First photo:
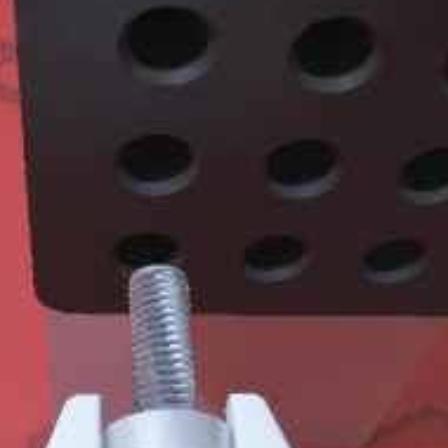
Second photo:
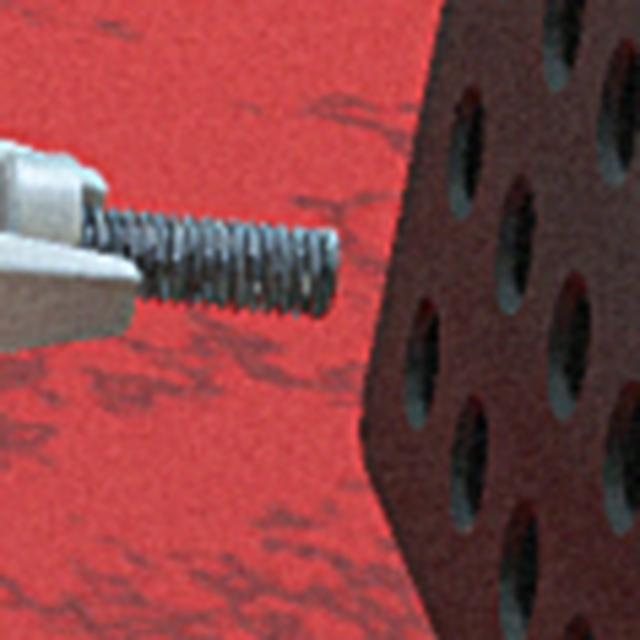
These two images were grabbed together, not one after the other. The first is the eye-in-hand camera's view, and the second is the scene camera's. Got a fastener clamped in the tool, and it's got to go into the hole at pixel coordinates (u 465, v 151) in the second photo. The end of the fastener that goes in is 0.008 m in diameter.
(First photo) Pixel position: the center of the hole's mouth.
(156, 165)

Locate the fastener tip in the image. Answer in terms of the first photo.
(158, 281)

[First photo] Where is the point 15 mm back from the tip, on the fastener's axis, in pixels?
(163, 382)

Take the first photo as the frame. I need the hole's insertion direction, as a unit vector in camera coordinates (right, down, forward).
[0.00, -0.83, 0.56]

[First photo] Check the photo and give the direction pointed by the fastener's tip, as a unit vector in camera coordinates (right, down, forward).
[0.00, -0.83, 0.55]

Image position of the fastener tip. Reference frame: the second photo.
(328, 275)

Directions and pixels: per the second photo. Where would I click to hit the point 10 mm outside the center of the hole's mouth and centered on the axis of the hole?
(347, 138)

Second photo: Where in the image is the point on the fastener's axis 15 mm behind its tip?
(150, 257)

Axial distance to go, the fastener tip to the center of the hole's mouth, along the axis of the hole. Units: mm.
9.5 mm

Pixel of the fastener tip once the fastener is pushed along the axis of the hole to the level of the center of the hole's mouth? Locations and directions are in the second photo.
(440, 286)

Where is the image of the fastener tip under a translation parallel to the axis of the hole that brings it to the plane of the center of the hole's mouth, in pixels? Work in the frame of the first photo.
(155, 225)

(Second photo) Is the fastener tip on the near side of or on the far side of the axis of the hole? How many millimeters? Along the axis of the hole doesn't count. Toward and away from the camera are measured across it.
3.7 mm to the far side

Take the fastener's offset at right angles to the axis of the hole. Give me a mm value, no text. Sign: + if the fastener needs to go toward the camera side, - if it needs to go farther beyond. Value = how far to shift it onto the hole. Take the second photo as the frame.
3.7

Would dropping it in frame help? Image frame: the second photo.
No

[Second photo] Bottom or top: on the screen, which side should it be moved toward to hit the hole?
top

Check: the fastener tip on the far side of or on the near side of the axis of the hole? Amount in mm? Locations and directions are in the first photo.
11.9 mm to the far side

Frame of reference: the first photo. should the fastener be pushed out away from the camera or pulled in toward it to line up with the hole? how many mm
pulled in toward the camera, 11.9 mm
